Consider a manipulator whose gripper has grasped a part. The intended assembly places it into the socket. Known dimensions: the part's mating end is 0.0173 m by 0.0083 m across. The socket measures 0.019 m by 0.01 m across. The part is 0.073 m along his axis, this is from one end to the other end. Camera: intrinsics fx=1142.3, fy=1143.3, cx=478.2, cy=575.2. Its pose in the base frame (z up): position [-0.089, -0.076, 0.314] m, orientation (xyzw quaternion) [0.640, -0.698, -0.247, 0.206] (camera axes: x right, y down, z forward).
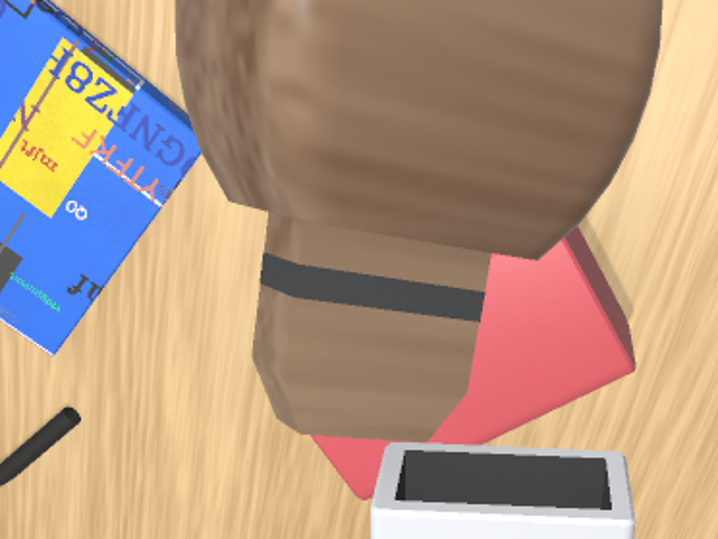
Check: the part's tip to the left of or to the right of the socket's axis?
Left
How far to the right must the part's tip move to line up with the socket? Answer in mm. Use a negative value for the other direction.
14
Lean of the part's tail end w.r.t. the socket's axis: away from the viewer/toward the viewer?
Away
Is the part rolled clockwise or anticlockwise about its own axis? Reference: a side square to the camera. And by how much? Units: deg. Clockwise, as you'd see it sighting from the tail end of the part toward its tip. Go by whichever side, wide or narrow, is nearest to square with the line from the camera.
Anticlockwise, 25 degrees
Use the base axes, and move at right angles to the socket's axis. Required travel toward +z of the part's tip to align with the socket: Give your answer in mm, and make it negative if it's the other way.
1
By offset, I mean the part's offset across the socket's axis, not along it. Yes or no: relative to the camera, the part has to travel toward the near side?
Yes
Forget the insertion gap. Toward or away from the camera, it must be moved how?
Toward the camera
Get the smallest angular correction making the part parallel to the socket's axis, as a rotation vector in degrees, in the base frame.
[-1, -15, 8]
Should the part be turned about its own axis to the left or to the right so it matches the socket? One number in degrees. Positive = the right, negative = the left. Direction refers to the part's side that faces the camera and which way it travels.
-30
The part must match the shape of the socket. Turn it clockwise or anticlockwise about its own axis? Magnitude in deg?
Clockwise, 30 degrees
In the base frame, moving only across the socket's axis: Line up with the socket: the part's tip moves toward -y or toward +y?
-y
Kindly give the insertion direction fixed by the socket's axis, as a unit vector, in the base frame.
[-0.99, 0.12, 0.09]
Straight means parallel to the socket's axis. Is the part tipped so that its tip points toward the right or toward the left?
Its tip points toward the left.
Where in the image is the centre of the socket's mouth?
[504, 478]
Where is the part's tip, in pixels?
[352, 430]
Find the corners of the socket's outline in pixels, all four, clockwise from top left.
[404, 449], [606, 458], [612, 510], [394, 500]
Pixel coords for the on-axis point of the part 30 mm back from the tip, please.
[404, 73]
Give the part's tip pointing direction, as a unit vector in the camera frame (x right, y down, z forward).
[-0.18, 0.94, 0.29]
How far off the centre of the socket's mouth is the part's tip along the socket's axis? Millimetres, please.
4 mm
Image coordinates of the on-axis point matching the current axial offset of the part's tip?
[505, 441]
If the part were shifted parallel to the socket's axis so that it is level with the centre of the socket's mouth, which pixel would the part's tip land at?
[353, 467]
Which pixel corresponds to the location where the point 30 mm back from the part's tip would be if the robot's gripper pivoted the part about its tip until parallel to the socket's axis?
[339, 69]
